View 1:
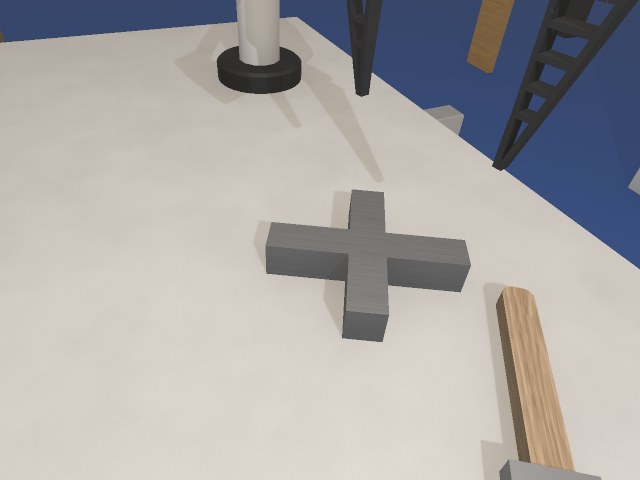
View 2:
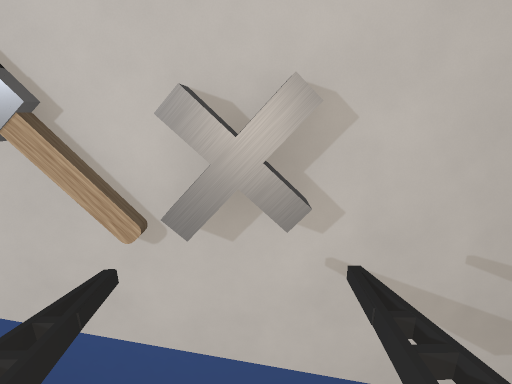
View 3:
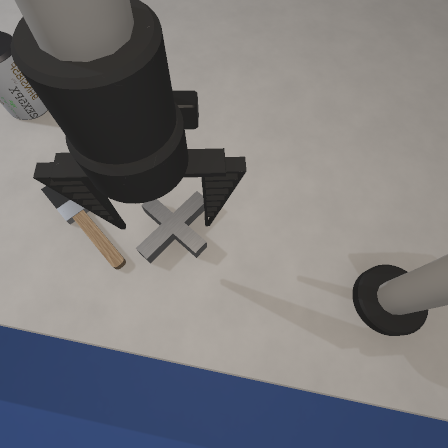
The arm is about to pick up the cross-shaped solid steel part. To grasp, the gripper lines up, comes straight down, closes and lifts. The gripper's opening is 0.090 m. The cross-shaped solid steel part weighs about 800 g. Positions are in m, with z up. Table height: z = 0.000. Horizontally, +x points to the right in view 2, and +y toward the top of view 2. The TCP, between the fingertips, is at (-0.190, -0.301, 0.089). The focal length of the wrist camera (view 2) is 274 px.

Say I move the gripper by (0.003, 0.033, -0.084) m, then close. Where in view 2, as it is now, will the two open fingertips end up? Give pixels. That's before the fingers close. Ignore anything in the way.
(177, 157) and (314, 154)

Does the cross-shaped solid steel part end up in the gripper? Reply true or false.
true

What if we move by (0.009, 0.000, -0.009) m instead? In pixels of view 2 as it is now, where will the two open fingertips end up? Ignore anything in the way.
(149, 263) and (360, 259)

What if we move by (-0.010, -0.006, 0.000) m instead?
(95, 290) and (320, 286)
